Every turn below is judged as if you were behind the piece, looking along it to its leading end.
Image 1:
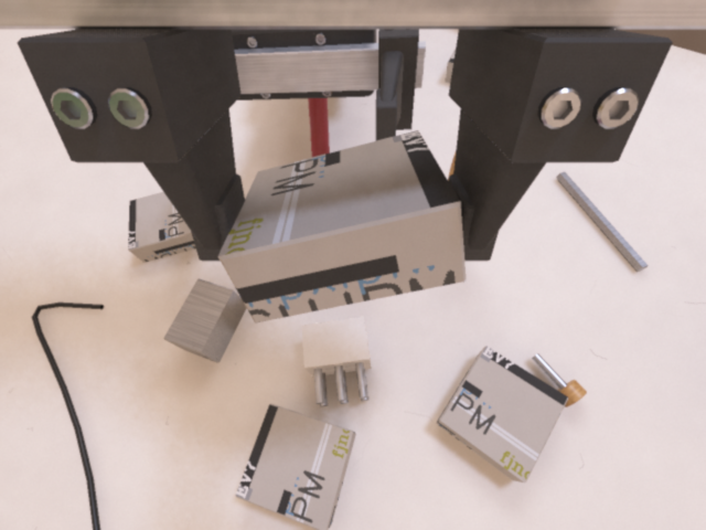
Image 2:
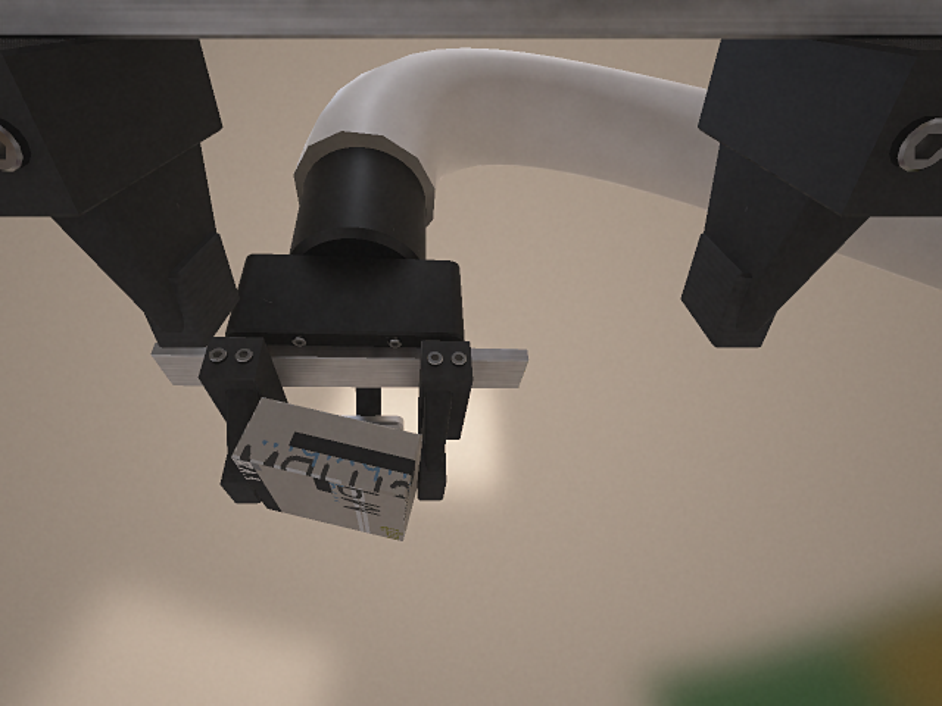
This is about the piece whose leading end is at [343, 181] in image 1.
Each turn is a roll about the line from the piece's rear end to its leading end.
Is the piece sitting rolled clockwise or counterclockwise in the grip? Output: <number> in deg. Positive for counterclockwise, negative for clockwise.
+14
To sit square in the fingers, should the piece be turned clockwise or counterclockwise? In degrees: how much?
14 degrees clockwise
